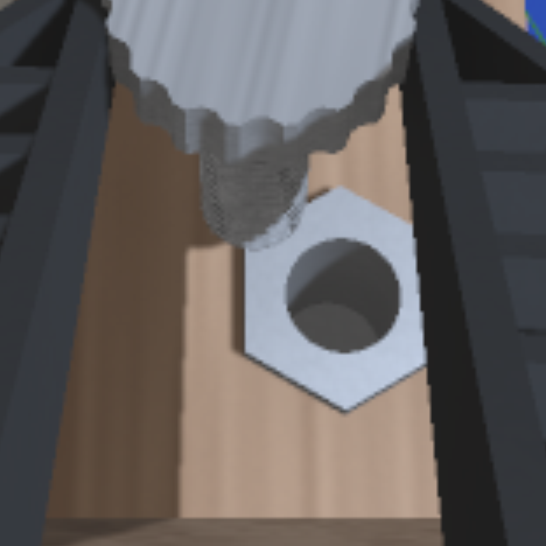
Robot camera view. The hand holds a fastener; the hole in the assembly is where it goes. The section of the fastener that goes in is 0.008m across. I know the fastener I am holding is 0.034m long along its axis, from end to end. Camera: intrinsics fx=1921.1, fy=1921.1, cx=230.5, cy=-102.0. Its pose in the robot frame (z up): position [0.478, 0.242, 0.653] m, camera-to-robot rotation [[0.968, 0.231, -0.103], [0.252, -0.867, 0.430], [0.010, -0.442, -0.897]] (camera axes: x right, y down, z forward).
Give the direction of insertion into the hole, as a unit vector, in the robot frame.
[0.00, 0.00, -1.00]

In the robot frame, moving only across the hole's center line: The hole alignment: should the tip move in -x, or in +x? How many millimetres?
+x, 8.1 mm

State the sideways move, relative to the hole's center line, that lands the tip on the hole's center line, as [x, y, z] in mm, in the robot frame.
[8.1, -4.0, 0.0]

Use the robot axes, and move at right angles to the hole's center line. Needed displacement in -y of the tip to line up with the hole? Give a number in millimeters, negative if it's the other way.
4.0

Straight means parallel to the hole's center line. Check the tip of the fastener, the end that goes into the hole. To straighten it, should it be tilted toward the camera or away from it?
Away from it

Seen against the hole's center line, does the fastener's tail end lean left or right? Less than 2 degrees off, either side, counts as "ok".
ok

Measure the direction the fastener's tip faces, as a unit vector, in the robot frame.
[0.03, -0.09, -1.00]

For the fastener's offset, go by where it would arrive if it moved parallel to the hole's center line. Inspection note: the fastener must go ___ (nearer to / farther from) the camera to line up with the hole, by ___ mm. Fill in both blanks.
Nearer to, 4.7 mm

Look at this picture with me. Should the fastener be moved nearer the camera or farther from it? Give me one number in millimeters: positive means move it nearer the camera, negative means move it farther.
+4.7 mm
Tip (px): [253, 202]
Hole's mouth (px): [343, 294]
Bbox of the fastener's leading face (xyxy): [202, 155, 304, 250]
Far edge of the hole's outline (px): [350, 239]
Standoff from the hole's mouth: 4.3 mm
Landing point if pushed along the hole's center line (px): [252, 219]
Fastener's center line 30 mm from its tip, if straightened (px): [263, 55]
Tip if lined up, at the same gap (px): [346, 279]
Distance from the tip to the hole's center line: 9.1 mm
